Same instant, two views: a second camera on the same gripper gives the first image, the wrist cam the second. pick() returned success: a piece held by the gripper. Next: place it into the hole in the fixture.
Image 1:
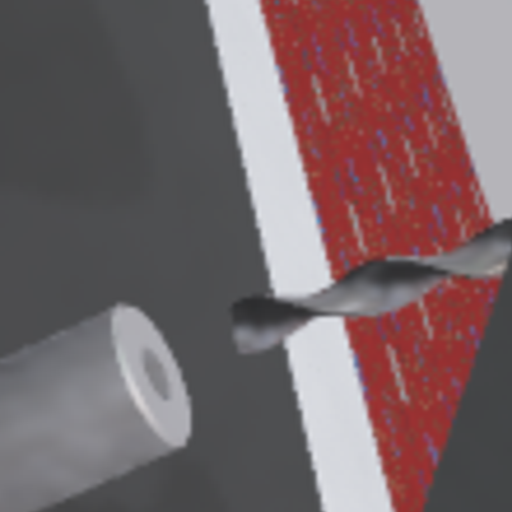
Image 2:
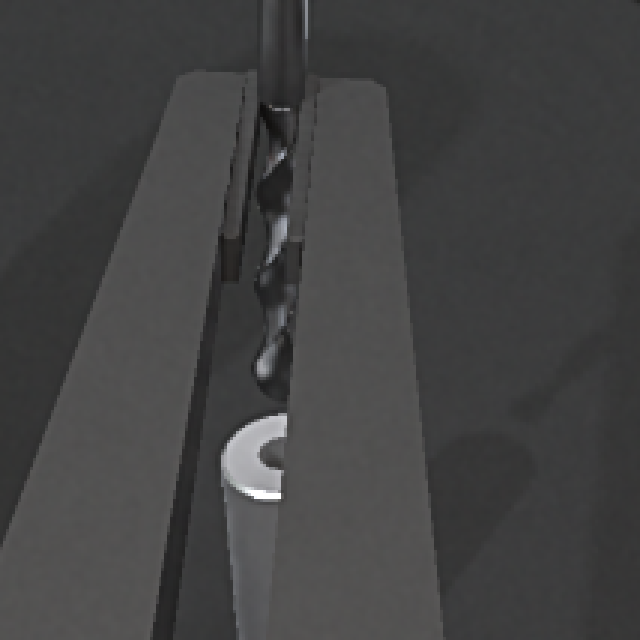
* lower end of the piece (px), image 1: [237, 328]
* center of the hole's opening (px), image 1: [156, 373]
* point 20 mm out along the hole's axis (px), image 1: [392, 266]
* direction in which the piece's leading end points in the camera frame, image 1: [-0.93, 0.29, 0.22]
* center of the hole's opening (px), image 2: [281, 452]
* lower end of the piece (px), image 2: [272, 389]
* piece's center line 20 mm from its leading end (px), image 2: [277, 224]
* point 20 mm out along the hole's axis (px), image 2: [267, 278]
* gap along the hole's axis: 7 mm
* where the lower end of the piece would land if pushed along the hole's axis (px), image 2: [277, 450]
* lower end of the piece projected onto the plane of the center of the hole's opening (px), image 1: [154, 367]
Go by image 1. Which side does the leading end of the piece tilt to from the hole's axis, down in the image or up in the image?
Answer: up
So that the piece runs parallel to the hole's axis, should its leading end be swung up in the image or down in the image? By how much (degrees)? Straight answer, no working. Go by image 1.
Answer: 7 deg down
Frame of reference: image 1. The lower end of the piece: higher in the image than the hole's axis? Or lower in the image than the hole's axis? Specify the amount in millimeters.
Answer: 1 mm higher
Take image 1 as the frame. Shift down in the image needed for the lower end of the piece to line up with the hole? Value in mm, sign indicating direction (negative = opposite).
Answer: 1
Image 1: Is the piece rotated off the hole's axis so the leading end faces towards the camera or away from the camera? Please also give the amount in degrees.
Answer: 4 deg away
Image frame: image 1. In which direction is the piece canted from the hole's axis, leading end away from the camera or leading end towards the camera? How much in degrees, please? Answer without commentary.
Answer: 4 deg away
